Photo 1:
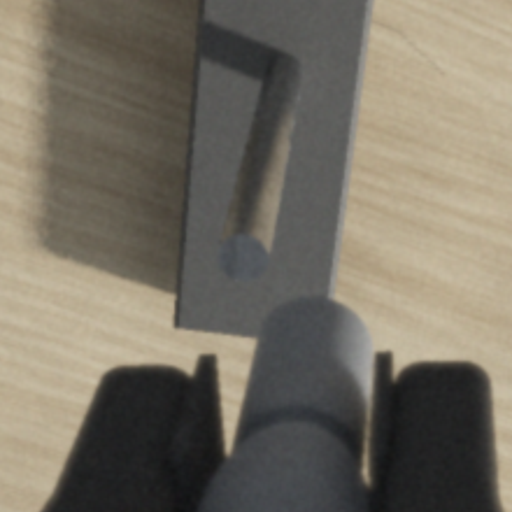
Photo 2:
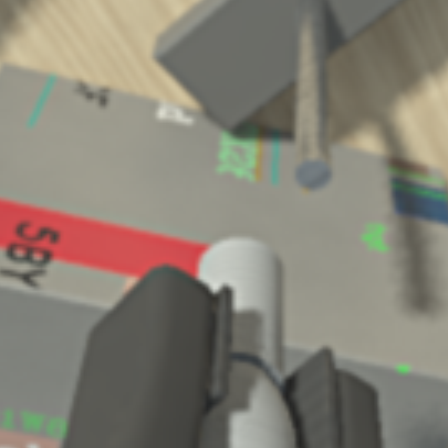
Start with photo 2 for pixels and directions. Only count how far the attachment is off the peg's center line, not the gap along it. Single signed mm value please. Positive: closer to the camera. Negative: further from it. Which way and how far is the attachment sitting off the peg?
3.1
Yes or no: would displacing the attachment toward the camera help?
No
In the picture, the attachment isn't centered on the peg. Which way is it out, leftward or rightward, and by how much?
Leftward, 8.8 mm
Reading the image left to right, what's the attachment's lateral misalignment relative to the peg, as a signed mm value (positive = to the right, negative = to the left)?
-8.8 mm
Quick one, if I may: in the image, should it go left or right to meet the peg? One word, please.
right
